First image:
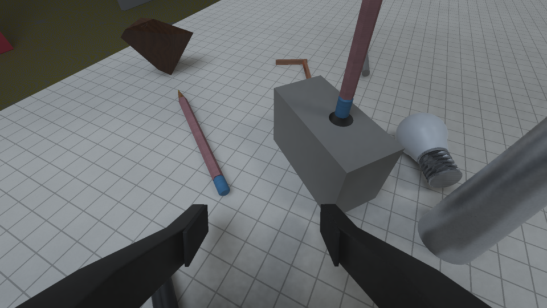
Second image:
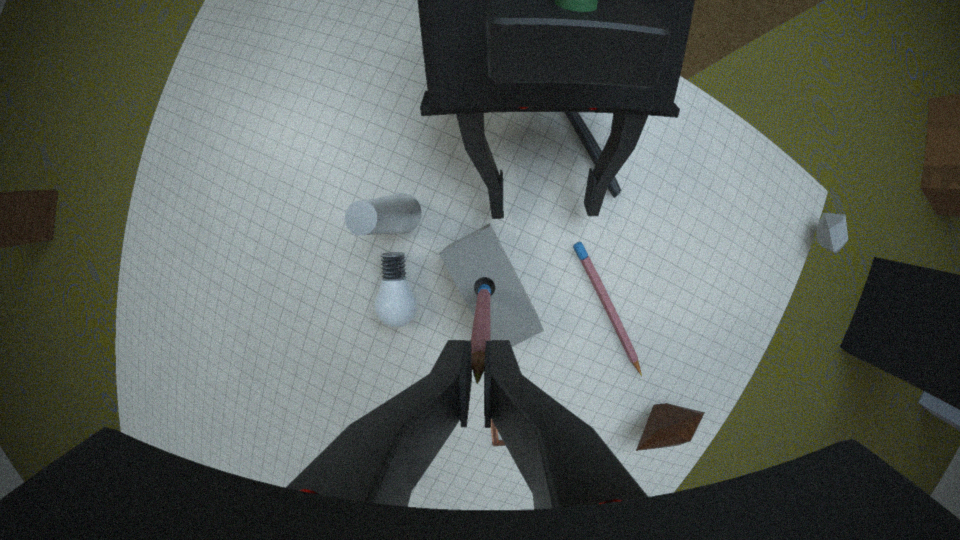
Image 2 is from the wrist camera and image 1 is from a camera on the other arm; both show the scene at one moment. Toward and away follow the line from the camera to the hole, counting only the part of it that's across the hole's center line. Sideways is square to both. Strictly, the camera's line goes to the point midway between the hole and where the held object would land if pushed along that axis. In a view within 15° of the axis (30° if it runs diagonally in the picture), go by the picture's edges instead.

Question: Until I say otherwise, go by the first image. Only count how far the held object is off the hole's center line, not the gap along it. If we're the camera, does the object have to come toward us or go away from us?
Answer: toward us
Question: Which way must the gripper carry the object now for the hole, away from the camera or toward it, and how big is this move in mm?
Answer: Toward the camera, 1.0 mm.
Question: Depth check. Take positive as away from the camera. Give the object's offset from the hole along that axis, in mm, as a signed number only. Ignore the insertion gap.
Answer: +1.0
